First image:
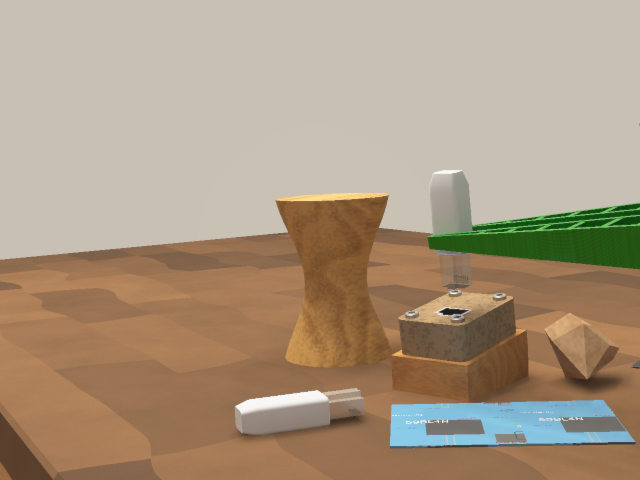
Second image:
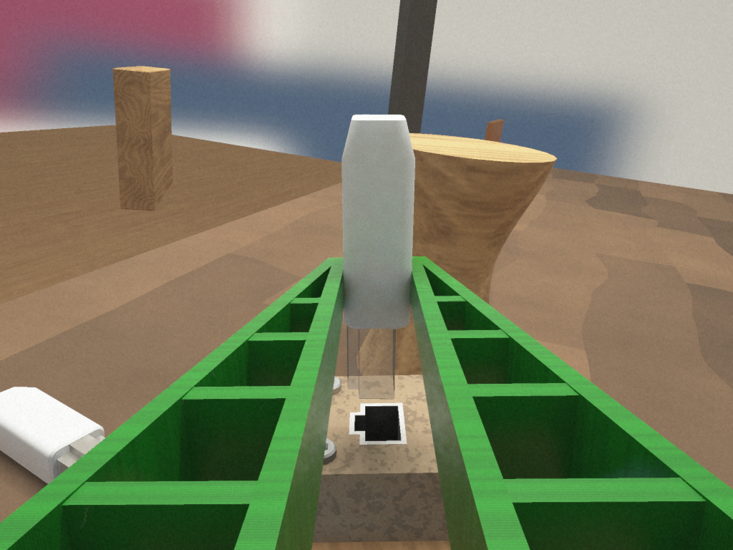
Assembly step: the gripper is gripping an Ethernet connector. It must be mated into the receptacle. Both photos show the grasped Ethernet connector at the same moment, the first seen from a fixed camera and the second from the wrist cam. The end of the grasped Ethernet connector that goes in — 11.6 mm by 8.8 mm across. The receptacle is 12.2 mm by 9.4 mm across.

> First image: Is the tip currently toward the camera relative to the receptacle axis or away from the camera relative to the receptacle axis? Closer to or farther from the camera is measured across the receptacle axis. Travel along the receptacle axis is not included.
toward
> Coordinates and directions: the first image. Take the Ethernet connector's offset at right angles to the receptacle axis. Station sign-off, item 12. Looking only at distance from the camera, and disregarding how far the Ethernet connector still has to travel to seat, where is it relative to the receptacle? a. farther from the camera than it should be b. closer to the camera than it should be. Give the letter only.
b
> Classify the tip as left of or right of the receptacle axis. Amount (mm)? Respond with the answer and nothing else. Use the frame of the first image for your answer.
3 mm right
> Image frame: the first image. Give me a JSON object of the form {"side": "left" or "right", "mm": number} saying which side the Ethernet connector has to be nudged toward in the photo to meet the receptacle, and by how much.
{"side": "left", "mm": 3}
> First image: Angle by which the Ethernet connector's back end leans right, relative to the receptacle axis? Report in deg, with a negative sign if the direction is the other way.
+0.8
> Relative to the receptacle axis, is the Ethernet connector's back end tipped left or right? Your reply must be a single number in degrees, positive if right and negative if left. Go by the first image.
+0.8
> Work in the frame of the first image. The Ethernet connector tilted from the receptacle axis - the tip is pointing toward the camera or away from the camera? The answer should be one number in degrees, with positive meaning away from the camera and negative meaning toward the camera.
-0.9
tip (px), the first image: (457, 286)
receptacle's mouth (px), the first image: (453, 311)
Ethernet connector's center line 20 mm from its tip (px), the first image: (453, 240)
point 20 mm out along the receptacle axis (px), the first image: (448, 267)
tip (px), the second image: (376, 383)
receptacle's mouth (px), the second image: (382, 422)
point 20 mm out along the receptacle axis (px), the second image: (381, 336)
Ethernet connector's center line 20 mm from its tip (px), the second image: (377, 287)
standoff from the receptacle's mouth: 12 mm
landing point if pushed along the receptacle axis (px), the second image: (377, 435)
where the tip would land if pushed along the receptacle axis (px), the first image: (459, 312)
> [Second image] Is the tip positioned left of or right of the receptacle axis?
left
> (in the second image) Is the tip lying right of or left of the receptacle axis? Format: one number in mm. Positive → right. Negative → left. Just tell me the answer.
-1
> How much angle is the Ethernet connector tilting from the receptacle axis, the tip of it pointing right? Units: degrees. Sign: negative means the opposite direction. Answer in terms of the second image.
-1.1
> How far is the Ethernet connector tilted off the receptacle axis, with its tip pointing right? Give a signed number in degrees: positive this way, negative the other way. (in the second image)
-1.1
